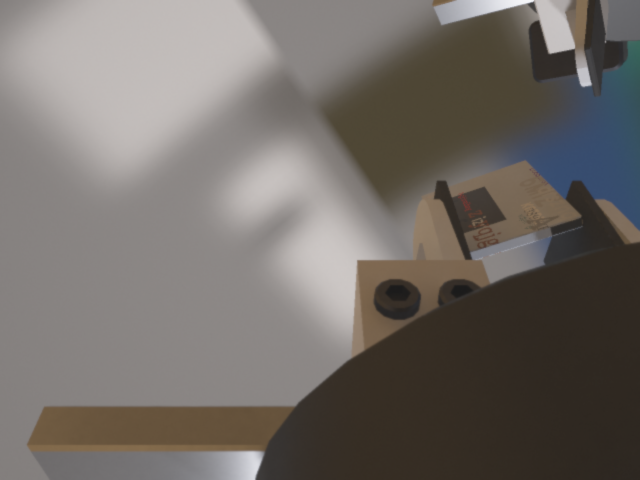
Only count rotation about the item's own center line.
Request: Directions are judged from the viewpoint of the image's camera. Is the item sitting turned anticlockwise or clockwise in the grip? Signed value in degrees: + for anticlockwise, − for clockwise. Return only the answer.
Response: 22
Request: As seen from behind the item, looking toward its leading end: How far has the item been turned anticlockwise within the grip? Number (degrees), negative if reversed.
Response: 22
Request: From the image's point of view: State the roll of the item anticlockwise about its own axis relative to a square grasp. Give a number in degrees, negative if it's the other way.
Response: 22
